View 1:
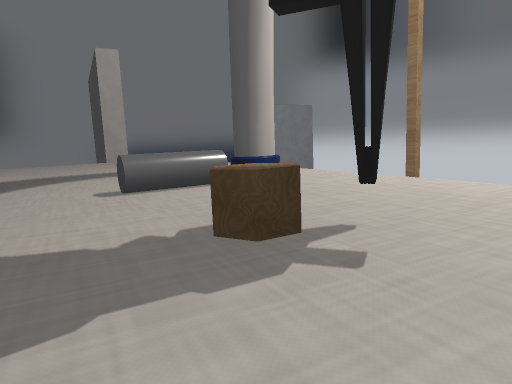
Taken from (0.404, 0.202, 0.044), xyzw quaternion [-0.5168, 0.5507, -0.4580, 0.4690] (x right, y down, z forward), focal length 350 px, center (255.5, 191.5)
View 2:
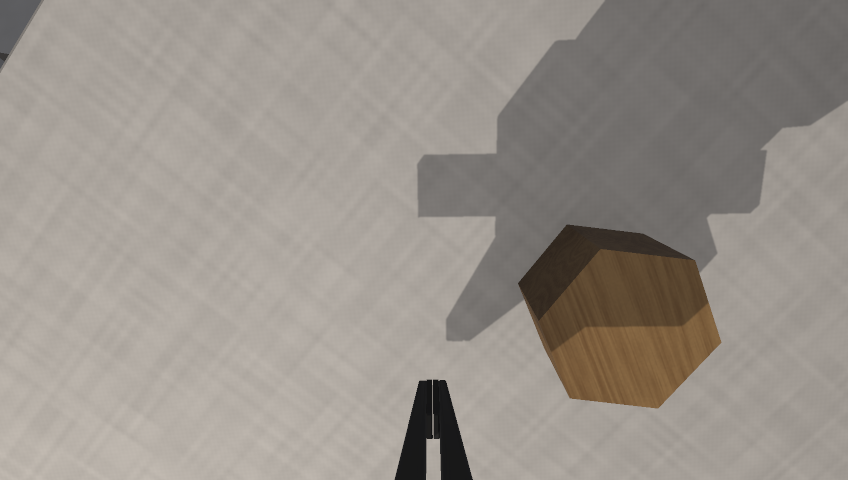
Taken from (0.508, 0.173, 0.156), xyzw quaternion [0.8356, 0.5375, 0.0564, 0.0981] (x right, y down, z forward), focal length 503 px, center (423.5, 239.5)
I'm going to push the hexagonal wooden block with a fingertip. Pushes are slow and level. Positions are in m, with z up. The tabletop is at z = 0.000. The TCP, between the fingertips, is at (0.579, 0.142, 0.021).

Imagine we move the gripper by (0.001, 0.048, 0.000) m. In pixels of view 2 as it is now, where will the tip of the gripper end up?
(585, 330)

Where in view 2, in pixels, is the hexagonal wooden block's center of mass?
(609, 309)

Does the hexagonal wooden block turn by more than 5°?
No.
